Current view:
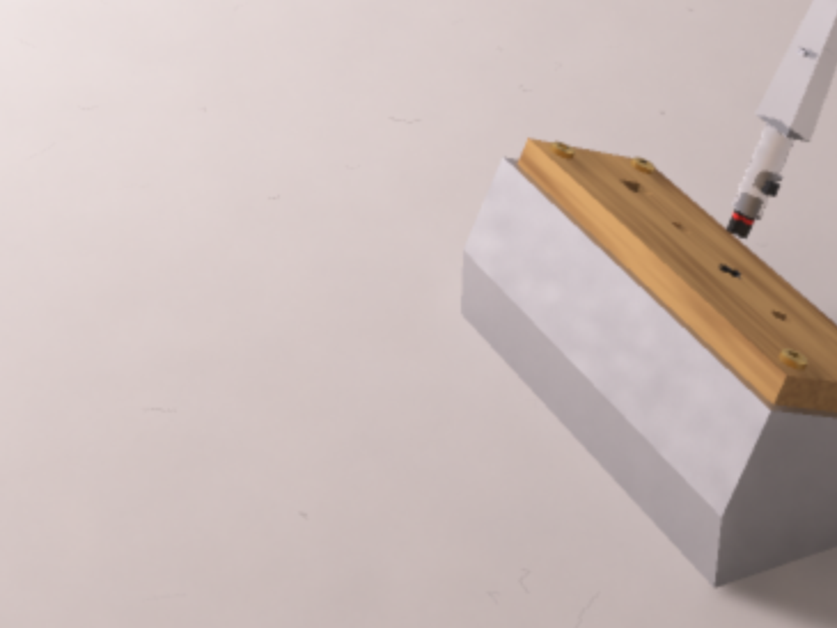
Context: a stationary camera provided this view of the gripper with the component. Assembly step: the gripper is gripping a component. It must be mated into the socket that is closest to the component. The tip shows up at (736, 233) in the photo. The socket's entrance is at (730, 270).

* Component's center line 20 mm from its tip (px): (775, 143)
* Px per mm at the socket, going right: 5.0
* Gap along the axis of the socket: 7.7 mm
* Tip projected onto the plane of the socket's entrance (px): (721, 267)

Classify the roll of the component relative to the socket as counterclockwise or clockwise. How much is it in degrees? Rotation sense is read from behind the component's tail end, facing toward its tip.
Unclear from this view: somewhere between 41 deg clockwise and 4 deg counterclockwise. A closer look or another angle would help.

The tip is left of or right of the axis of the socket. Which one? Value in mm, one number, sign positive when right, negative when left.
-1.8
